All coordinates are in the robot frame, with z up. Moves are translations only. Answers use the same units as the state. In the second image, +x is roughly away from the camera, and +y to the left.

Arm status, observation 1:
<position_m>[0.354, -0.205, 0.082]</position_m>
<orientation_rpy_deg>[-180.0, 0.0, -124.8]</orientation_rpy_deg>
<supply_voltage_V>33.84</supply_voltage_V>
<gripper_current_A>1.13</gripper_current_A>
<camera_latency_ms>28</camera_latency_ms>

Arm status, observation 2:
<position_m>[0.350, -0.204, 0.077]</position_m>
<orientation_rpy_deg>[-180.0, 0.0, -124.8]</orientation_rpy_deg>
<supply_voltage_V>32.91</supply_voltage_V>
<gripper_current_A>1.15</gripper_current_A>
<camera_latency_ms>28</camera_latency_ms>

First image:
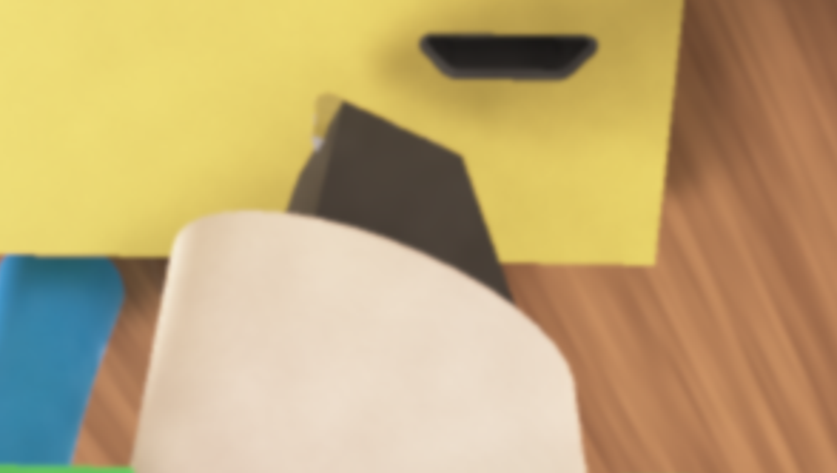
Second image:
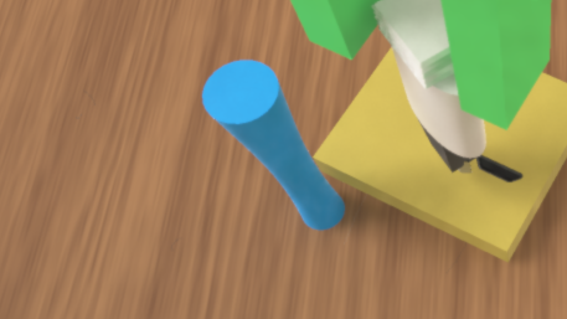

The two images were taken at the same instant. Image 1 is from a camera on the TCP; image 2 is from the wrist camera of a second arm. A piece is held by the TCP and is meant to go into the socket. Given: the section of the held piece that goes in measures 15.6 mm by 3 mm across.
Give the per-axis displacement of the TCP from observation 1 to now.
[-0.004, 0.001, -0.005]

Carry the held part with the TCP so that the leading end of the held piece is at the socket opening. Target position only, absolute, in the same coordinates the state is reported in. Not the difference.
[0.347, -0.217, 0.072]

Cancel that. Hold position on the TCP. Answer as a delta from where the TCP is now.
[0.000, 0.000, 0.000]
